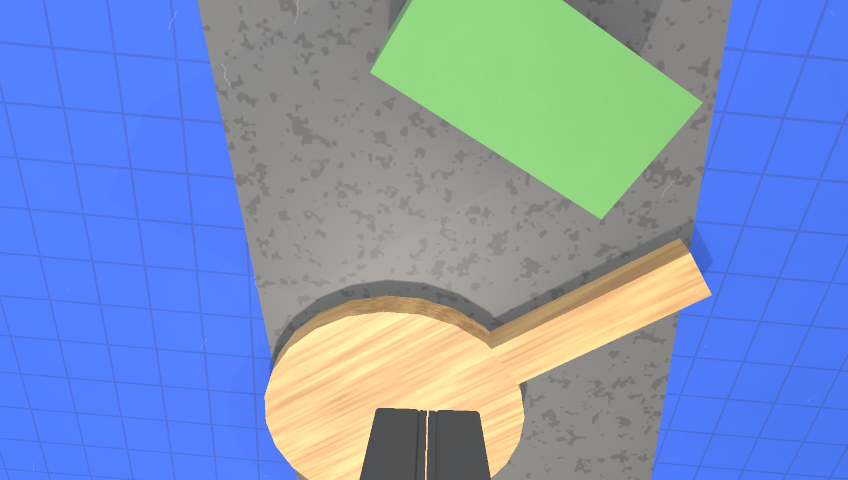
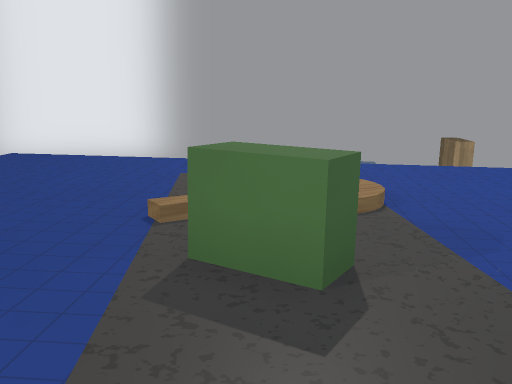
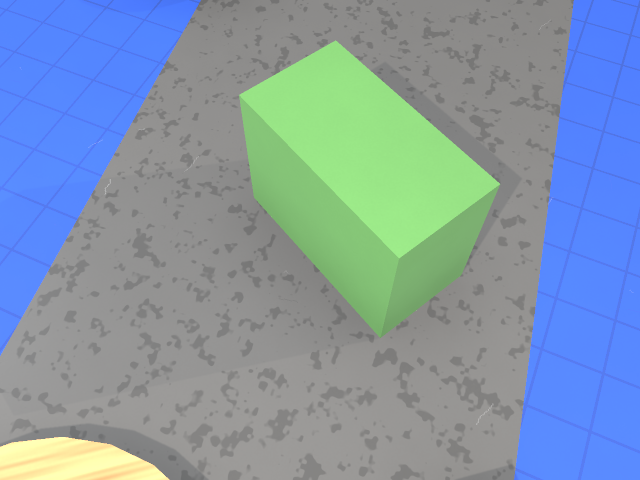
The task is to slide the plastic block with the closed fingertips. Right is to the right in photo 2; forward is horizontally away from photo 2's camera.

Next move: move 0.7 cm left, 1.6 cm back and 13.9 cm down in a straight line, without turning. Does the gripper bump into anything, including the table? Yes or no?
Yes
